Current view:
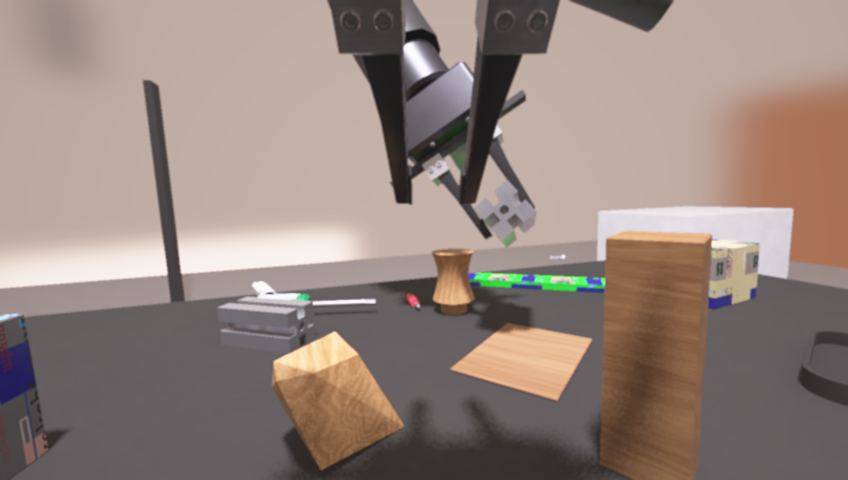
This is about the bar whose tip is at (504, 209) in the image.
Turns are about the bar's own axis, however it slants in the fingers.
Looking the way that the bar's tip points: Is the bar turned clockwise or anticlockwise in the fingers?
Clockwise
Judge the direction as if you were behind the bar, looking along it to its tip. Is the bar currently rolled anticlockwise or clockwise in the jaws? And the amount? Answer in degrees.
8° clockwise
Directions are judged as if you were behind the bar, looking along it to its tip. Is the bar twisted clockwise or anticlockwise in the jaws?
Clockwise
